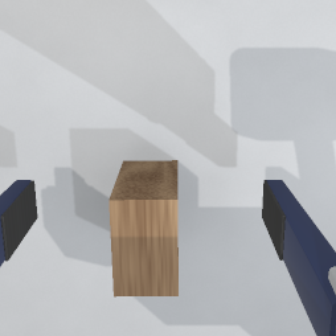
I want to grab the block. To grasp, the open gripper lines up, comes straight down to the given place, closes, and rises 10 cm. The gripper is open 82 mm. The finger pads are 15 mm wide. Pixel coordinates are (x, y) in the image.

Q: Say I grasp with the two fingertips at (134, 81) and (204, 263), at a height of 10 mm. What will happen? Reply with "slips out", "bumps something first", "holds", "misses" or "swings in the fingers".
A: slips out
